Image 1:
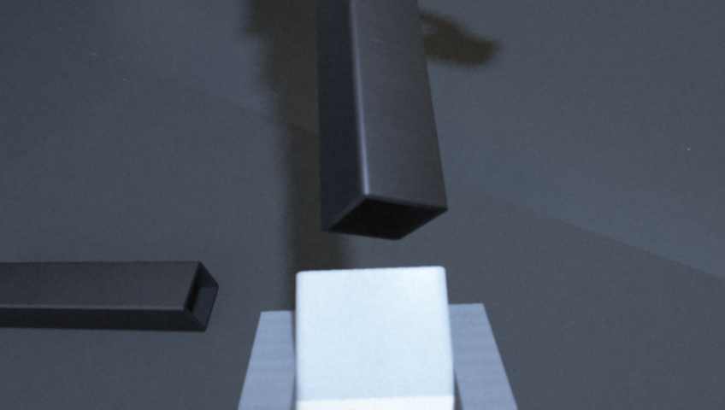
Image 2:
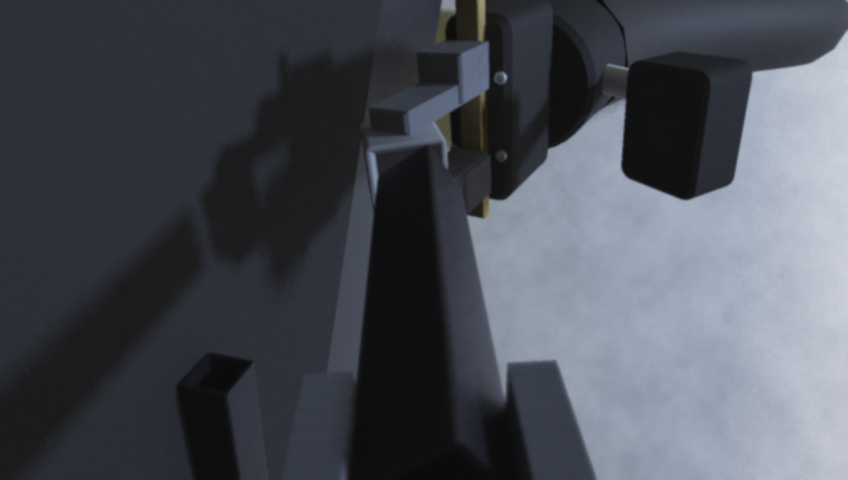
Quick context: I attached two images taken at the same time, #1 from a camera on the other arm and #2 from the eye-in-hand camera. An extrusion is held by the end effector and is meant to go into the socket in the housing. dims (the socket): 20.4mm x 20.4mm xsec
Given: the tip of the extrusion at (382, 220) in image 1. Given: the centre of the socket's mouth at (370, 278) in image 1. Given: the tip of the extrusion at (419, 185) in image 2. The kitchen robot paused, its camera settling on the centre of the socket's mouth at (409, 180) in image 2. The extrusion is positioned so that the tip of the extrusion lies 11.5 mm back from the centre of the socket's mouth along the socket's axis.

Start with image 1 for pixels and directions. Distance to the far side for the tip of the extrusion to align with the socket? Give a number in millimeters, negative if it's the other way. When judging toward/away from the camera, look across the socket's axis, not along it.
+2.0
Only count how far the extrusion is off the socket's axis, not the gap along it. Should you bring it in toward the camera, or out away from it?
Out away from it
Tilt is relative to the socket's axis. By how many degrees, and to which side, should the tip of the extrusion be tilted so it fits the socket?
2° to the left
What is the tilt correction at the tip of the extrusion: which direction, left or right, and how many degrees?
Left, 2°
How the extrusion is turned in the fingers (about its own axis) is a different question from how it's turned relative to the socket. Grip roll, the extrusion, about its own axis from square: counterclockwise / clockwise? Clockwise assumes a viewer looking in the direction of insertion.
counterclockwise
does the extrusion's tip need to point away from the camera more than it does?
yes
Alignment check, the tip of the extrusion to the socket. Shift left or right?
left
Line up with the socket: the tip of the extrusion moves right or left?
left
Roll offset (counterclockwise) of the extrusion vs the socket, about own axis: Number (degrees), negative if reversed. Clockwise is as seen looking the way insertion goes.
+30
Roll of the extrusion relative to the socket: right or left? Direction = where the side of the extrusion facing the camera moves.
right
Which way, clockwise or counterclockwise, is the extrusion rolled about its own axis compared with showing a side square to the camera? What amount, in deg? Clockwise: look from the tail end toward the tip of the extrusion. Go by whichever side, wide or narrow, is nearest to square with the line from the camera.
32° counterclockwise
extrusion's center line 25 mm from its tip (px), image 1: (374, 119)
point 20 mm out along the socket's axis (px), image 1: (366, 185)
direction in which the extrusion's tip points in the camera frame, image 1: [0.06, 0.91, -0.41]
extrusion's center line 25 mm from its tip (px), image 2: (422, 224)
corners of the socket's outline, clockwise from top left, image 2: (375, 155), (437, 147), (441, 203), (382, 211)
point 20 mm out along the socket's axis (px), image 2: (418, 206)
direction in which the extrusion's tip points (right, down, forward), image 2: [-0.03, -0.52, 0.85]
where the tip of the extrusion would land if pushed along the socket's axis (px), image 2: (414, 171)
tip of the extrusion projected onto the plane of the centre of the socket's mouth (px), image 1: (385, 276)
